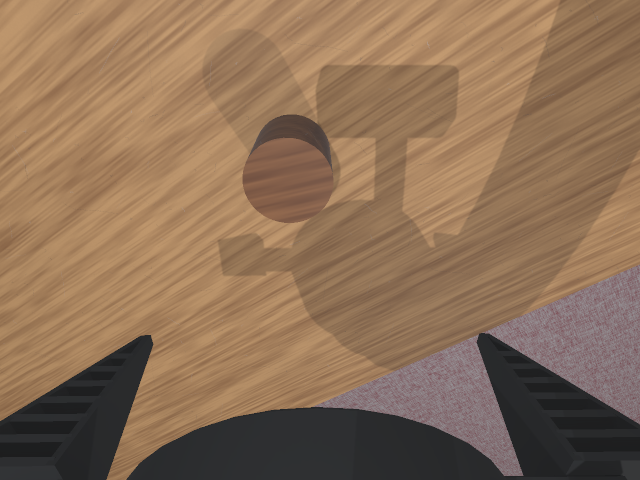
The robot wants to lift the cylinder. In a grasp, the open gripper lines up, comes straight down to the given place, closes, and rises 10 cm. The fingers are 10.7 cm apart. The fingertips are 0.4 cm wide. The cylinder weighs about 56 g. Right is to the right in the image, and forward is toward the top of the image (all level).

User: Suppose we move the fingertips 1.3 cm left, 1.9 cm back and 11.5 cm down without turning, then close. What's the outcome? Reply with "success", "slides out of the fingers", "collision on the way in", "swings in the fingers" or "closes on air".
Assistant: closes on air

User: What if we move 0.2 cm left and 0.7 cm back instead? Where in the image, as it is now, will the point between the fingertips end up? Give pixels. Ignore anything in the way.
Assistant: [310, 354]

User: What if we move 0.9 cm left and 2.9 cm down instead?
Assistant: [293, 286]
